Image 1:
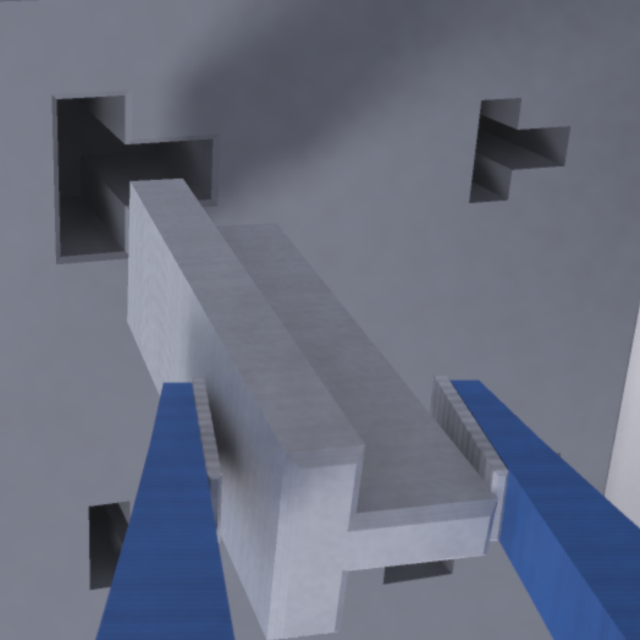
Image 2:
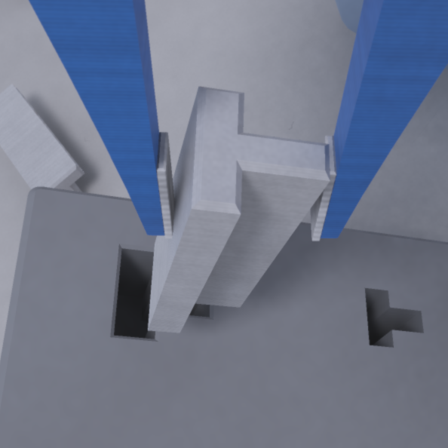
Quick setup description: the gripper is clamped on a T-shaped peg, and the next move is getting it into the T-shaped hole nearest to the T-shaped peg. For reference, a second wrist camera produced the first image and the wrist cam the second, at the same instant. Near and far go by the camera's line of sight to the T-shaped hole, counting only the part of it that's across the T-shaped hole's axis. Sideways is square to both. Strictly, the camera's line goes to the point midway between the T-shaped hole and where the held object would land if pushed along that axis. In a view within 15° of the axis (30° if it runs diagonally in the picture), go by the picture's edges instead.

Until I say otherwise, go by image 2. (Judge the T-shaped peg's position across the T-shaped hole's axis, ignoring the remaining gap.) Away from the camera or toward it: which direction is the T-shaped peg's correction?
Away from the camera.

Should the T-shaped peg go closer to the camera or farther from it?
Farther

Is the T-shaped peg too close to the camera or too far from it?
Too close

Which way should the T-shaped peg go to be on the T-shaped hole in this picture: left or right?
left

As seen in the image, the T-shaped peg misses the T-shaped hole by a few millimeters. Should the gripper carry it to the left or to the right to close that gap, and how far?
To the left, 5.7 mm

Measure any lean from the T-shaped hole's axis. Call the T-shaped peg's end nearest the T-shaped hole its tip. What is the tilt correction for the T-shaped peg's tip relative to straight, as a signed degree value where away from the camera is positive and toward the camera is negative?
-6°
